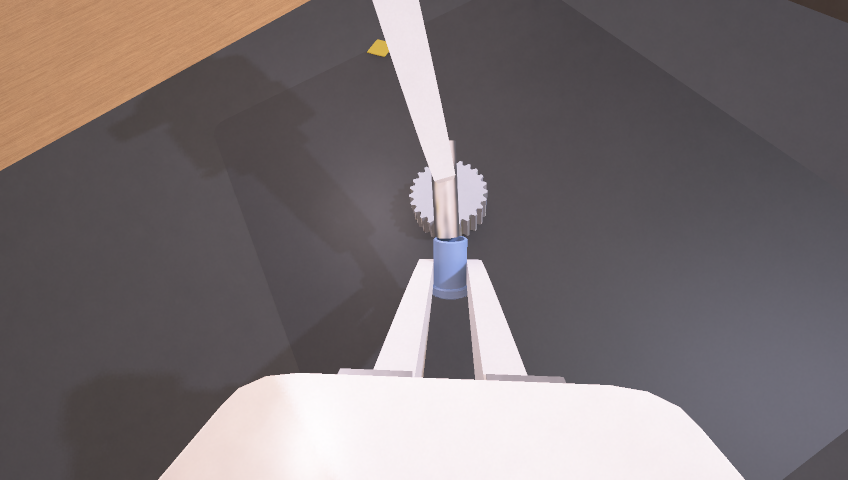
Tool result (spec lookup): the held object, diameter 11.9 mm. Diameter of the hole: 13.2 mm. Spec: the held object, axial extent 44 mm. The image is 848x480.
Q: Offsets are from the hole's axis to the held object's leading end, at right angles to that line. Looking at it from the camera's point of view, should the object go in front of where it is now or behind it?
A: front
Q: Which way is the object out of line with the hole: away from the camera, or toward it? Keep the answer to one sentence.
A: It is out of line away from the camera.
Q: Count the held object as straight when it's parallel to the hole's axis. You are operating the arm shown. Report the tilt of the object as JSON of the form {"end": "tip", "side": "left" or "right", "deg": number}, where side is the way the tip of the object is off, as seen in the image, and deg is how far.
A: {"end": "tip", "side": "right", "deg": 3.3}
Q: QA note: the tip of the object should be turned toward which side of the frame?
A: Left
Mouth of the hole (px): (450, 238)
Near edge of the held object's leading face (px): (447, 238)
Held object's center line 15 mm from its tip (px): (445, 204)
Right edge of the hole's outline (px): (464, 238)
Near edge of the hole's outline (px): (450, 241)
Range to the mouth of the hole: 16.4 cm
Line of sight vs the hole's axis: 76.6°
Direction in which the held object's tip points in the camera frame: [0.06, 0.97, 0.23]
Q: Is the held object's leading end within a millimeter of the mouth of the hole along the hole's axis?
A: Yes
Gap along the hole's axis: 0.5 mm
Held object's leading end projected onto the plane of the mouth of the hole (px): (447, 236)
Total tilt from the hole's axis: 3.4°
